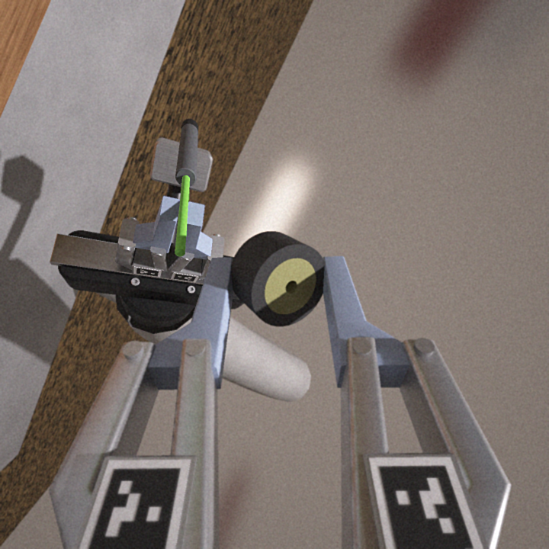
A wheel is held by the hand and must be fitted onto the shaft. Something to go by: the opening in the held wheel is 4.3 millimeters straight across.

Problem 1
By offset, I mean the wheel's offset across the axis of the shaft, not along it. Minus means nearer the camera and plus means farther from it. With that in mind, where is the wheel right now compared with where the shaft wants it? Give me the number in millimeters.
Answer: +1.2 mm
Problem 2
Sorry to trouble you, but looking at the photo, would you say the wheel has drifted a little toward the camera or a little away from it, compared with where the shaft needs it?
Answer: away
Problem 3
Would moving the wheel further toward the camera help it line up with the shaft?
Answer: Yes
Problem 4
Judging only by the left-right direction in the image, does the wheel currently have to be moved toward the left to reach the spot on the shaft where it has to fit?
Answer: Yes
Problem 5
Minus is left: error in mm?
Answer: 29.1 mm
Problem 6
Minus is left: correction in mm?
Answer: -29.1 mm
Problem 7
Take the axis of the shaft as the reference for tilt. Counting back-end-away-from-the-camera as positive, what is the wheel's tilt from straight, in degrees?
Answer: -18 degrees
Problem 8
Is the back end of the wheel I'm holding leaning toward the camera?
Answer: Yes.
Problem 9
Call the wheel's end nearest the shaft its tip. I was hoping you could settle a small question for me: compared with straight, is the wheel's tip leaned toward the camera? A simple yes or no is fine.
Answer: No
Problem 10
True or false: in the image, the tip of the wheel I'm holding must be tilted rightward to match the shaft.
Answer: True
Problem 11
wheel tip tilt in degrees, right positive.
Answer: -21
